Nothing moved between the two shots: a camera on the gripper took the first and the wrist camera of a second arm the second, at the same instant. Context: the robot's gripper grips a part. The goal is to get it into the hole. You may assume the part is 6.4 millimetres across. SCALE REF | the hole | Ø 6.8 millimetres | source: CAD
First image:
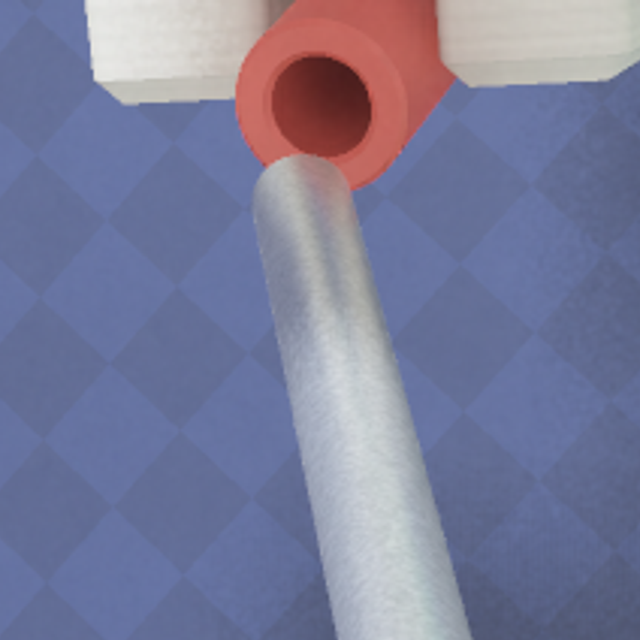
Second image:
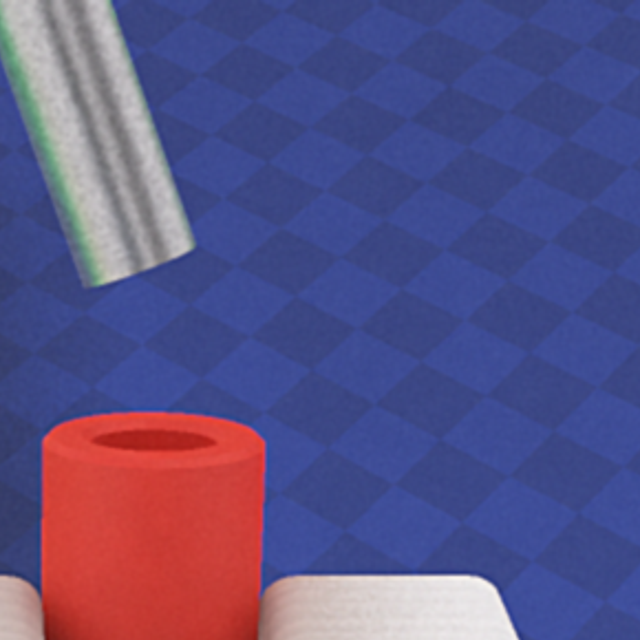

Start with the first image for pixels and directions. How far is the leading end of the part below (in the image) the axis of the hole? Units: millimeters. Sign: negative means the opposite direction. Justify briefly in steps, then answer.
Tip at (301,202), hole at (319,109)
Gap along the axis ≈ 8.4 mm
Pushed straight in, it lands at (336,158)
Its miss has a component of 47.9 px toward the bottom of the picture
Scale that way ≈ 14.89 px/mm
Offset = 47.9 / 14.89 = 3.2 mm
=> 3.2
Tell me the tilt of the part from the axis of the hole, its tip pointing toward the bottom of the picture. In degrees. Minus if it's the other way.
-2
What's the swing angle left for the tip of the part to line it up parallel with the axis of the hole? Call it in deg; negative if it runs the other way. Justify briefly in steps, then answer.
Tip at (301,202)
50 mm back along its center line: (391,584)
If it were straight, that would be at (27,542)
The difference has a component of 344.8 px right
At about 19.22 px/mm, that's 344.8 / 19.22 = 17.9 mm
Its tail end leans asin(17.9 / 50) = 21° that way, so its tip points left
=> -21
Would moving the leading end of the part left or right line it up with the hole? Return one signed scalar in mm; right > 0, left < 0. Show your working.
Tip at (301,202), hole at (319,109)
Gap along the axis ≈ 8.4 mm
Pushed straight in, it lands at (336,158)
Its miss has a component of 16.9 px right
Scale that way ≈ 14.83 px/mm
Offset = 16.9 / 14.83 = 1.1 mm
=> -1.1
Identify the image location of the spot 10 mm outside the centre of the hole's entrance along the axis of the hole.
(276,160)
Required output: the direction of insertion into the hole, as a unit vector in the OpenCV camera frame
[0.26, -0.51, 0.82]
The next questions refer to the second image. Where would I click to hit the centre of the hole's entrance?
(154,434)
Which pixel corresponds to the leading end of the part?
(139,266)
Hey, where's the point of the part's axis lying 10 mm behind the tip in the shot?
(75,84)
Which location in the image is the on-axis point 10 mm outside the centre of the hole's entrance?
(158,244)
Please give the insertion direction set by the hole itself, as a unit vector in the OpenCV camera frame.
[0.00, 0.95, 0.30]
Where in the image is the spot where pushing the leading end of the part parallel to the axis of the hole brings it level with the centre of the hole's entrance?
(136,421)
